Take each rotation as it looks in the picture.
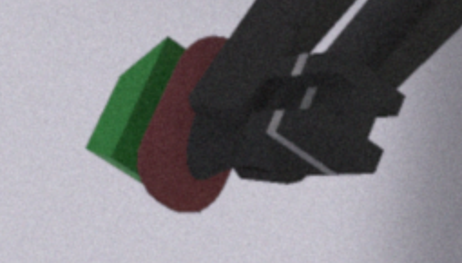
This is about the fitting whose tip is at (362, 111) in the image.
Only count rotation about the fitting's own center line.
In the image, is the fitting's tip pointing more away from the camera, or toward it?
toward

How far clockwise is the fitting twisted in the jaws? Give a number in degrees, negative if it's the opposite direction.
-18
